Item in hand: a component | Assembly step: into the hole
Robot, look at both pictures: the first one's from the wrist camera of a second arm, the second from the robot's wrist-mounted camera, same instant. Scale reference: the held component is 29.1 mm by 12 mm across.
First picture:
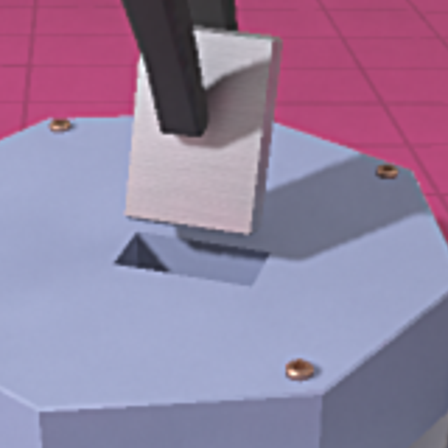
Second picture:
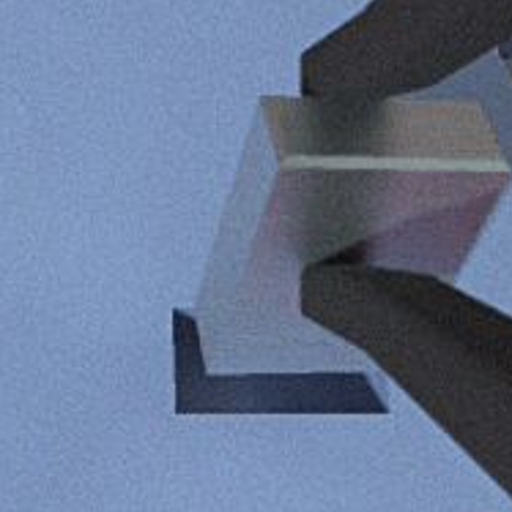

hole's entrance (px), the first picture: (192,258)
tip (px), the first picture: (193,225)
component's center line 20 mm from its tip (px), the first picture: (202,138)
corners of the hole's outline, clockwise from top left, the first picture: (136,231), (270,252), (252,286), (112,264)
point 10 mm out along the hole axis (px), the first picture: (192,220)
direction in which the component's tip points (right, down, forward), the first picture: [-0.12, 0.97, 0.22]
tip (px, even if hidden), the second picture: (295,342)
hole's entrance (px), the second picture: (281,360)
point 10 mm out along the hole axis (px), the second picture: (300,345)
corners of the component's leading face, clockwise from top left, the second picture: (199,315), (374,313), (391,368), (211,372)
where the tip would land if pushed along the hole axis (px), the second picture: (280,354)
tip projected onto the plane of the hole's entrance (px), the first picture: (193,256)
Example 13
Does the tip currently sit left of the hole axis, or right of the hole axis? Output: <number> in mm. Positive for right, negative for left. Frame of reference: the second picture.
-0.1
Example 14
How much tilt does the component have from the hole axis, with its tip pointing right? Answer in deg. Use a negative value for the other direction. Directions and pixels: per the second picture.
1
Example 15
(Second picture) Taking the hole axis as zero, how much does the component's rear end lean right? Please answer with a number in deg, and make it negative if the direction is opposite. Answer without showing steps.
-1
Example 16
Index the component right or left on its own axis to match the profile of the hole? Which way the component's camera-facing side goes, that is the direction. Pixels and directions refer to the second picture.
left
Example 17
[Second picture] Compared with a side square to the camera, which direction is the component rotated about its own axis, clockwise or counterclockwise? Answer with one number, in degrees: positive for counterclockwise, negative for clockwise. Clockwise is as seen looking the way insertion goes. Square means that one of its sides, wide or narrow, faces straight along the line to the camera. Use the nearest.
30
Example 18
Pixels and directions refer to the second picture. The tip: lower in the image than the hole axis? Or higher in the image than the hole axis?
higher
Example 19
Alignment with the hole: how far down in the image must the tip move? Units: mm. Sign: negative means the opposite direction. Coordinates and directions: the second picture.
1.0
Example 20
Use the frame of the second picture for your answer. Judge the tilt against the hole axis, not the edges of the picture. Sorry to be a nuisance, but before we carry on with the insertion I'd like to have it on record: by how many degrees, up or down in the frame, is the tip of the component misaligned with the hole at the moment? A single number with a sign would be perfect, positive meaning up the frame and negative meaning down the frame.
-22°
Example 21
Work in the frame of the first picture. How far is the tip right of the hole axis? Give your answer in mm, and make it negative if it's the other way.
0.2
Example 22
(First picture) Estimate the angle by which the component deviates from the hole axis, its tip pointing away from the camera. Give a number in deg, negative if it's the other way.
-21
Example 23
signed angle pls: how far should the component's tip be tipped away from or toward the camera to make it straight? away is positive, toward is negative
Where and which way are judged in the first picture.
+21°
